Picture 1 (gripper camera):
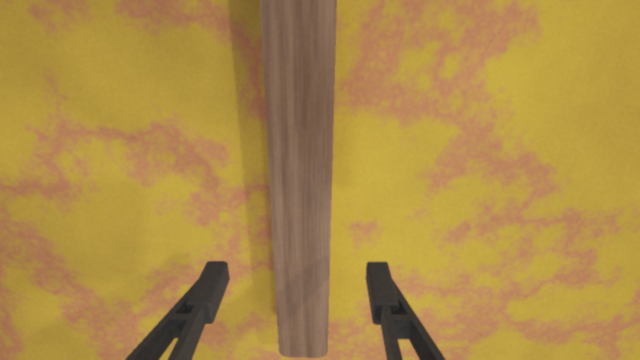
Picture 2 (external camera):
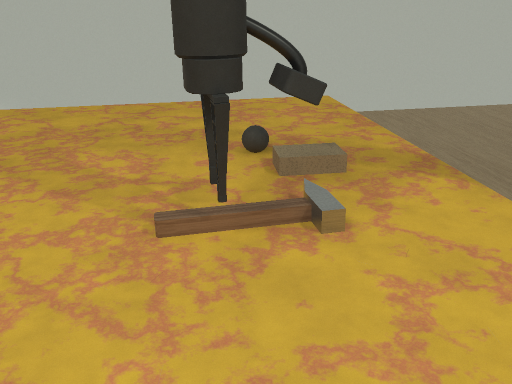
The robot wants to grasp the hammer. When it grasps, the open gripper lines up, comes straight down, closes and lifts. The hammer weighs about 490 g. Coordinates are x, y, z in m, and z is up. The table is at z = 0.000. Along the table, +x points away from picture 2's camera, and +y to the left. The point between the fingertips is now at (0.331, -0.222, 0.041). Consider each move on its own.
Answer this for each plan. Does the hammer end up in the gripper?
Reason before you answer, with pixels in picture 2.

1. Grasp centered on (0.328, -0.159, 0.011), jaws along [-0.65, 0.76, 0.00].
Open fingertips: (141, 226) and (180, 213)
Their height above the table: 0.011 m
Way in: clear.
The fingers overlap it by 0.009 m from their tips.
They meet a corner or a slope.
That's too steep for friction to hold.
Answer: No.

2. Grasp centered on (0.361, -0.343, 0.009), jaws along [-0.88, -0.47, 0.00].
Open fingertips: (313, 200) and (338, 214)
Their height above the table: 0.009 m
Way in: a finger hits the hammer at (316, 186).
Answer: No.
